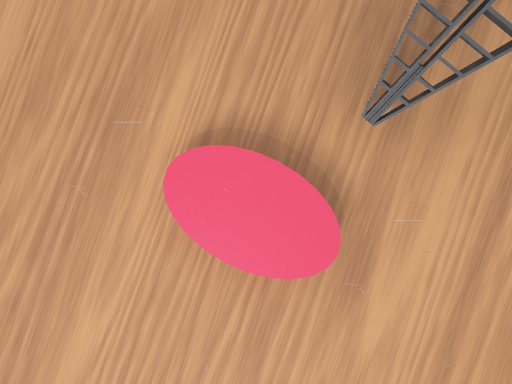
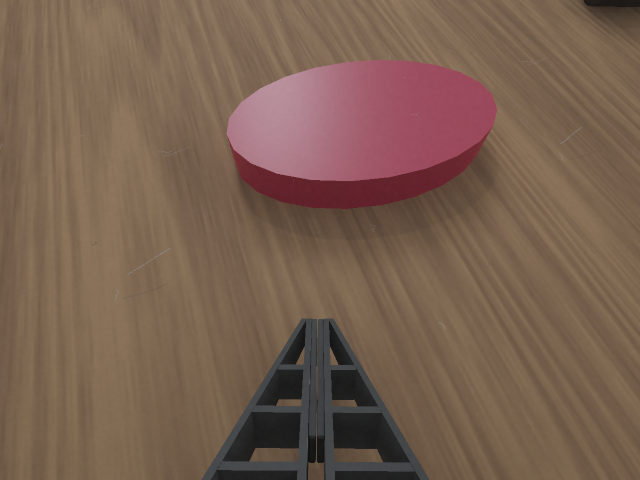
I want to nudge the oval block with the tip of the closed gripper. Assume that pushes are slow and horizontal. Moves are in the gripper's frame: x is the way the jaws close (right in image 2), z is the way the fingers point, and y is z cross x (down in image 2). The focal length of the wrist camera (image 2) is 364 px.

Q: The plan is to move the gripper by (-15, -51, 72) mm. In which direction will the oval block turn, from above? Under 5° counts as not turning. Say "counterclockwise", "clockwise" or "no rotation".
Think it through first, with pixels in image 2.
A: The push goes from (317, 329) to (282, 110).
In image 2, it goes mostly up.
The center of mass is at (362, 130). Projected to the push's height, it's at (363, 123).
The push's line passes left of the center of mass.
Pushing up, left of the center of mass, turns it clockwise.
Answer: clockwise

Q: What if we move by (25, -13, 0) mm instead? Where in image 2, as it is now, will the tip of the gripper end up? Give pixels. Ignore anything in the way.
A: (410, 292)
